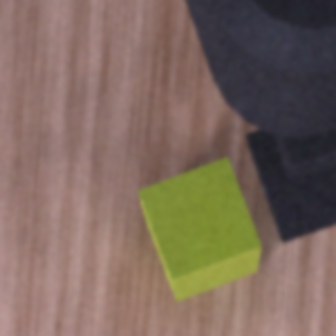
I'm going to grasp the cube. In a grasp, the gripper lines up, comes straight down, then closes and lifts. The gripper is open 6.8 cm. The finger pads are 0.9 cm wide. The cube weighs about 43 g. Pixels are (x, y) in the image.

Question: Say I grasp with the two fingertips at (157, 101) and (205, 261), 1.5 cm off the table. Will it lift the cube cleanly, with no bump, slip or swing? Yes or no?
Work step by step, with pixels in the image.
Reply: Way in: a finger hits the cube at (196, 259).
Answer: No
